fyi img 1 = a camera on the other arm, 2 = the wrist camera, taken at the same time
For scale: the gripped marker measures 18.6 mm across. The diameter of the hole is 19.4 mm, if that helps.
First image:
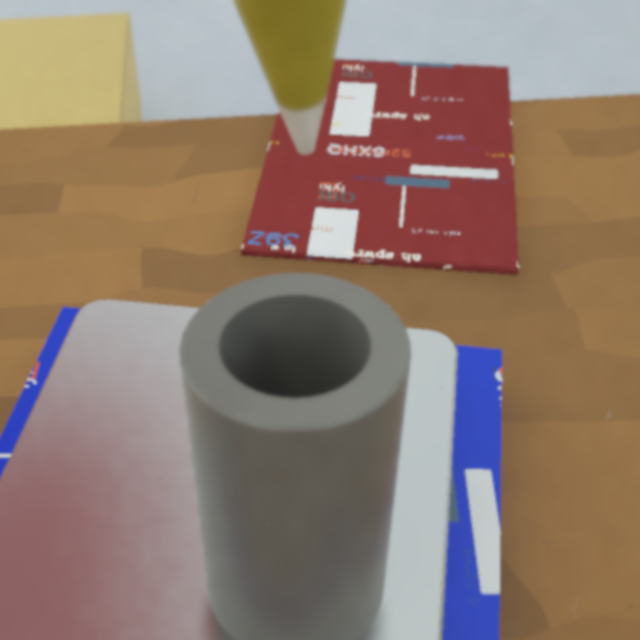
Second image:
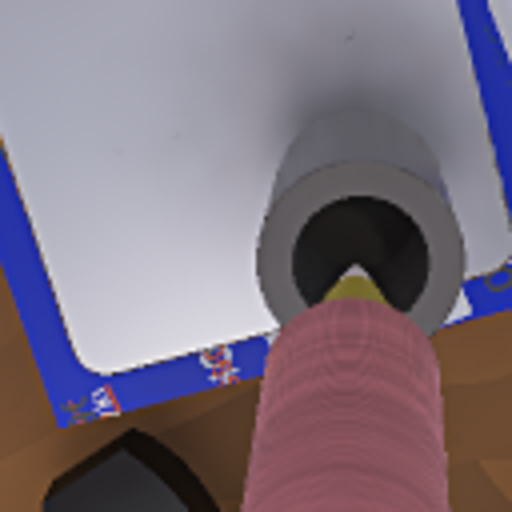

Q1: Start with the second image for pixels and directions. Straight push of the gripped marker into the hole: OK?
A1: Not yet. Swing the gripped marker's tail end 9° toward the top of the picture, pivoting on its leading end. Shift the gripped marker 1 mm to the right and 5 mm toward the bottom of the picture. Then slide it straight in.
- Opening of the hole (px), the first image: (294, 343)
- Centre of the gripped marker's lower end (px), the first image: (305, 149)
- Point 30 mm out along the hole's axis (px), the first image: (294, 132)
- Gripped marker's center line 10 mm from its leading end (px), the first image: (298, 71)
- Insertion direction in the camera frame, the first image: [0.03, 0.69, 0.72]
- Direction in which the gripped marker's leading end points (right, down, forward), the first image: [0.11, 0.58, 0.81]
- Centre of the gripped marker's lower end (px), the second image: (356, 273)
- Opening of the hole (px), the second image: (360, 263)
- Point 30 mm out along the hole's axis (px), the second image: (362, 319)
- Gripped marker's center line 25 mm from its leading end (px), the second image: (352, 361)
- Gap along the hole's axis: 25 mm
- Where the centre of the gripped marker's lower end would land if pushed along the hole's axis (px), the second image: (355, 231)
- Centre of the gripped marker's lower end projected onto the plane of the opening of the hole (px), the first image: (304, 319)

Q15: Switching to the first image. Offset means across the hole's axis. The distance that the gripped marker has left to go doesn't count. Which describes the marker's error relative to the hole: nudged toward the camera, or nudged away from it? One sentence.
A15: It's nudged away from the camera.

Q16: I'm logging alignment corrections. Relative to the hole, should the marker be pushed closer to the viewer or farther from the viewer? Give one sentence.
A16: It should be pushed closer to the viewer.

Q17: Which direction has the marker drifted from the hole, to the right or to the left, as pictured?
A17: It has drifted to the right.

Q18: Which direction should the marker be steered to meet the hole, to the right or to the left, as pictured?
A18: It should be steered to the left.
